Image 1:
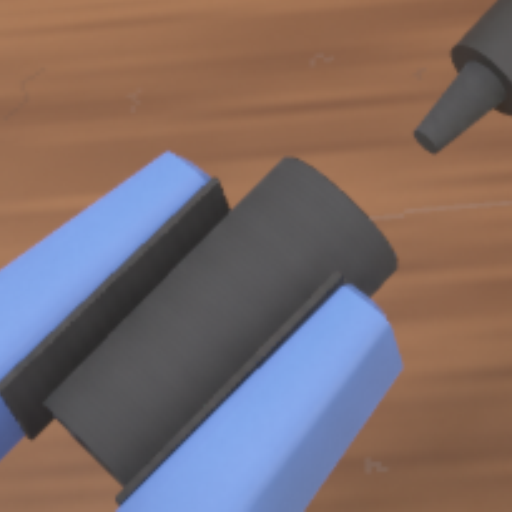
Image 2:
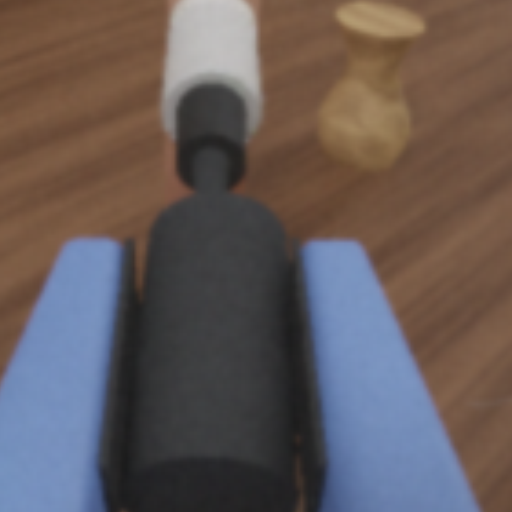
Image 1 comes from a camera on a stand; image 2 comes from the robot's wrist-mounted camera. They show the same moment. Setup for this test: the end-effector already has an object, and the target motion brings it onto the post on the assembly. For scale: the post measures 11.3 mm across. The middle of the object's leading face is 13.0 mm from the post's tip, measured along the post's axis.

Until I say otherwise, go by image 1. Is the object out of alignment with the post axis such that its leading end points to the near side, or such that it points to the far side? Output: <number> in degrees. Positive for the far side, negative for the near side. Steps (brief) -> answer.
If it were straight, the object would be seen about 73° from end-on
It's seen about 79° from end-on
Its back end leans 79 - 73 = 6° to the far side, so its leading end points to the near side
=> -6
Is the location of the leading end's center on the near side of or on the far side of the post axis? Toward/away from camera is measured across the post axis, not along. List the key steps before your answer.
Image 1: leading end at x=341, y=211, post at x=425, y=142
Image 2: leading end at x=217, y=243, post at x=210, y=205
Let g be the gap along the axis, d the offset away from image 1's camera, and s the offset to the right in image 1
s ≈ -1.1 mm
In image 1 it looks 10.9 mm out along the axis: 0.94 g + 0.34 d = 10.9
In image 2 it looks 4.3 mm out along the axis: 0.58 g + 0.72 d + 0.39 s = 4.3
Solving: g = 13.0 mm, d = -3.9 mm
=> Near side
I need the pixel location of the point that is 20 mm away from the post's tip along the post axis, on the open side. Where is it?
x=295, y=273
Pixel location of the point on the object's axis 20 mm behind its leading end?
x=202, y=356
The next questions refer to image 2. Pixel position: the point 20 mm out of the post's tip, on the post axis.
x=210, y=309
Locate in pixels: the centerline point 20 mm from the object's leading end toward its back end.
x=212, y=381
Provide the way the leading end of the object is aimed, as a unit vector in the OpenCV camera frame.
[0.01, -0.68, 0.73]
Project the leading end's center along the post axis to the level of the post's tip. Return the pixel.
x=217, y=181
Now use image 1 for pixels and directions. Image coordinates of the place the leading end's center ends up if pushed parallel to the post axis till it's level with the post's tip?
x=426, y=125
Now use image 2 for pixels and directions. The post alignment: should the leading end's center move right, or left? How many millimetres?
0.9 mm left
